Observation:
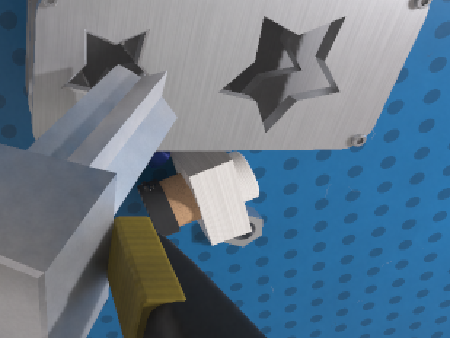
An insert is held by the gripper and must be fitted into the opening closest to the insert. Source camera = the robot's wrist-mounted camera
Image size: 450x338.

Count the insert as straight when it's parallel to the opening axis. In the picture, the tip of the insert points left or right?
right
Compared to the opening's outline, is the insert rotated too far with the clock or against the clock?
against
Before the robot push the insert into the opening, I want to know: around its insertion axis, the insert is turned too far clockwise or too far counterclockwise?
Too far counterclockwise
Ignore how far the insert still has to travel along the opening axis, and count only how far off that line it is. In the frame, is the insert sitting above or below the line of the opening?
Below
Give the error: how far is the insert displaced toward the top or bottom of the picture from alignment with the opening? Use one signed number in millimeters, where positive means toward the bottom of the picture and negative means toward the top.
+6.2 mm
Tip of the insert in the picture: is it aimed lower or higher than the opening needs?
higher
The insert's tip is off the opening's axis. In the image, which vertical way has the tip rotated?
Up
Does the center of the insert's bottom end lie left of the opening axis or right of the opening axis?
right
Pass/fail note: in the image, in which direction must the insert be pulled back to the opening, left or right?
Left
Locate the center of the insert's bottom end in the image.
(139, 98)
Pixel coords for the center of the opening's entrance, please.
(111, 72)
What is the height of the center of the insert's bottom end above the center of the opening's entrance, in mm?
14.9
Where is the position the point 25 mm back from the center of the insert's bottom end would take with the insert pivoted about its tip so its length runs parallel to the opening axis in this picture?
(157, 124)
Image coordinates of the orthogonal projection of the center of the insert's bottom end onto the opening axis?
(119, 84)
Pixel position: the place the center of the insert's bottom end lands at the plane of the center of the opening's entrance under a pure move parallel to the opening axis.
(130, 86)
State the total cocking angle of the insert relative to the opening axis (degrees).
34
